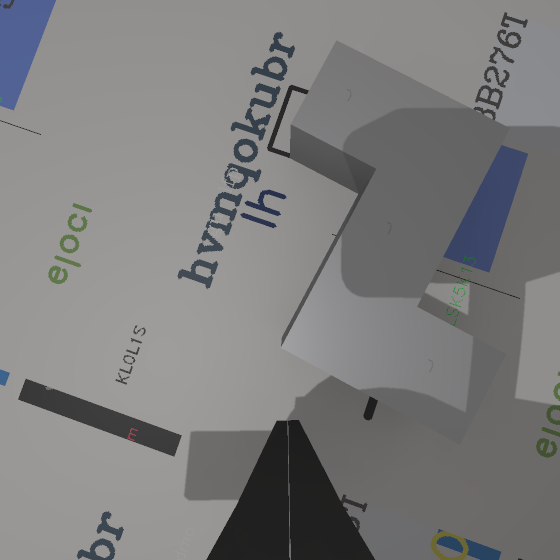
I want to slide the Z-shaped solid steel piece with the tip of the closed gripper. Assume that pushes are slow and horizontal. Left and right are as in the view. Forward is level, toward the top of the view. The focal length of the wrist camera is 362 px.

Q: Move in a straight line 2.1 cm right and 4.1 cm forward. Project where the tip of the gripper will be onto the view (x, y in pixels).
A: [357, 305]

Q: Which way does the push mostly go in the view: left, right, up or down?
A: up

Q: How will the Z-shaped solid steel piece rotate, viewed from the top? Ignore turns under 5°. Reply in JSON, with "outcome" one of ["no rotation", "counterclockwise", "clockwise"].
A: {"outcome": "no rotation"}

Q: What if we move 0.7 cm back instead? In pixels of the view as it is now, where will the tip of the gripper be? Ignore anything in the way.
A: [288, 463]

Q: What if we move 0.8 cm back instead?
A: [288, 469]
